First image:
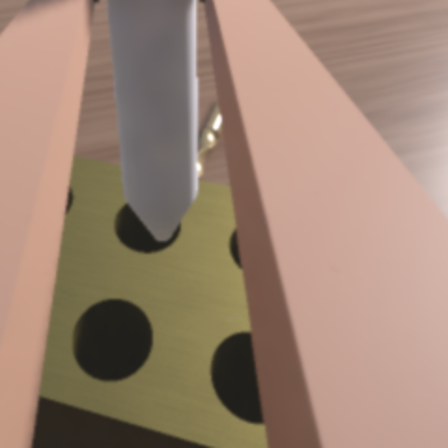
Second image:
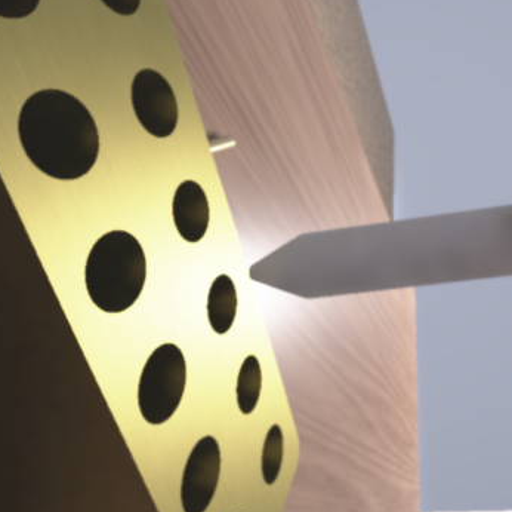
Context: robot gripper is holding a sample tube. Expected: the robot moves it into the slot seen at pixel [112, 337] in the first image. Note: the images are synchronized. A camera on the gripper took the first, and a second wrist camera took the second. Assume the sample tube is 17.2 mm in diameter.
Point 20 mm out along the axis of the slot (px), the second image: x=192, y=263
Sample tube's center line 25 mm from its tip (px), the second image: x=340, y=261
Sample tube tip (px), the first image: x=162, y=233
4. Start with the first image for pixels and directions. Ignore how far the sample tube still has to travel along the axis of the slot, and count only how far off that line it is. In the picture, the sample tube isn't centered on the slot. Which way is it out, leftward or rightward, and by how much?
Rightward, 12.8 mm
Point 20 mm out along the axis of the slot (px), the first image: x=110, y=285
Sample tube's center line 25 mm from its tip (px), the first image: x=158, y=155
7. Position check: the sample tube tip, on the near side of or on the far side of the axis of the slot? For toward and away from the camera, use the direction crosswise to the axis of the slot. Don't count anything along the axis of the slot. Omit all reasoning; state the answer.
Far side
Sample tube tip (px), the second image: x=252, y=272
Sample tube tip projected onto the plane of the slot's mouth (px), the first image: x=161, y=307
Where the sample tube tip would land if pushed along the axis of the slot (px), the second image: x=157, y=281
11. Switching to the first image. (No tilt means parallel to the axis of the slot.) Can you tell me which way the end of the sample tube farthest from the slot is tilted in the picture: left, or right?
Left
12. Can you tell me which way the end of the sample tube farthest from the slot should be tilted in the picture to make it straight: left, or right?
Right
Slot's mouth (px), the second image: x=118, y=270
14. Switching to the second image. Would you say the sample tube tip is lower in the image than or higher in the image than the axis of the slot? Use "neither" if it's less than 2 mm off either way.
Lower
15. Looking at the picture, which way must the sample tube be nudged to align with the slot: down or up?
Up
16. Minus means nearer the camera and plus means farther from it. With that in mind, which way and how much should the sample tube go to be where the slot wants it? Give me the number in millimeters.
-14.3 mm
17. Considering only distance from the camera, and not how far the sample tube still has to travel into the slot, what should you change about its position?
Move it closer to the camera
